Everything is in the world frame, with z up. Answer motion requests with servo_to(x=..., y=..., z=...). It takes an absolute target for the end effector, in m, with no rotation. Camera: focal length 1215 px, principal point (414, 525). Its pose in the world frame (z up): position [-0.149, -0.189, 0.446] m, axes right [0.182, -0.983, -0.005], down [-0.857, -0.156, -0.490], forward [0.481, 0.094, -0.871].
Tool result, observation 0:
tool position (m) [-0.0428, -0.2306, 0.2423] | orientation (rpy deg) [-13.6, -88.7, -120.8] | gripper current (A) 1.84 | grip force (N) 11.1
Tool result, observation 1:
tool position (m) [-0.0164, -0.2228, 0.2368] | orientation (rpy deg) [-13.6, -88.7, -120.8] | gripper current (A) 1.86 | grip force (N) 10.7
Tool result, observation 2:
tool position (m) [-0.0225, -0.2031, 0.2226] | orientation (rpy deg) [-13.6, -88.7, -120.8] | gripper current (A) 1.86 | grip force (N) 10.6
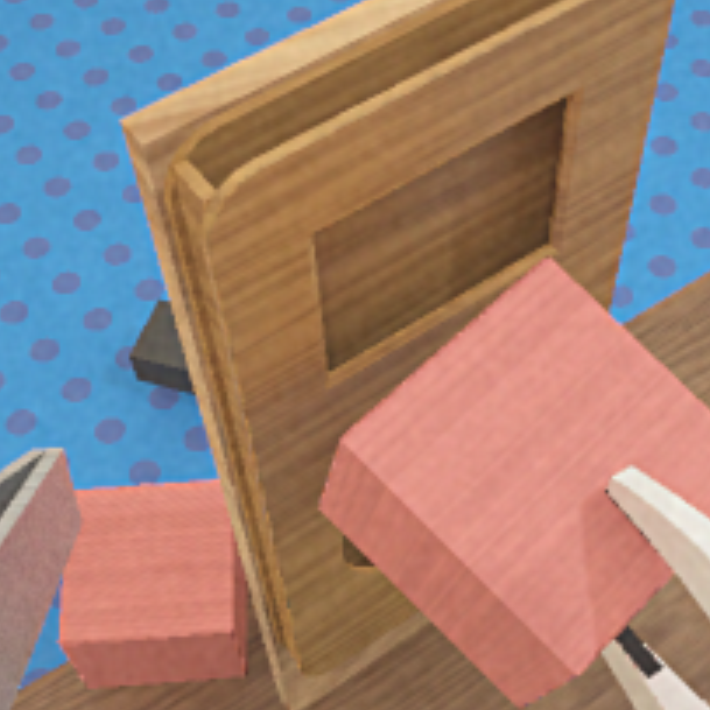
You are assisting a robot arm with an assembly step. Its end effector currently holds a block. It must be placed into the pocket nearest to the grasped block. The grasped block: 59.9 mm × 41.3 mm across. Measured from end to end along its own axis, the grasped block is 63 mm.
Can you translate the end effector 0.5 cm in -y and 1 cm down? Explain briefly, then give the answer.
Now at [-0.0225, -0.2031, 0.2226]
Move by [0.0000, -0.0050, -0.0100]
x: -0.0225 + 0.0000 = -0.0225
y: -0.2031 - 0.0050 = -0.2081
z: 0.2226 - 0.0100 = 0.2126
Final answer: servo_to(x=-0.0225, y=-0.2081, z=0.2126)
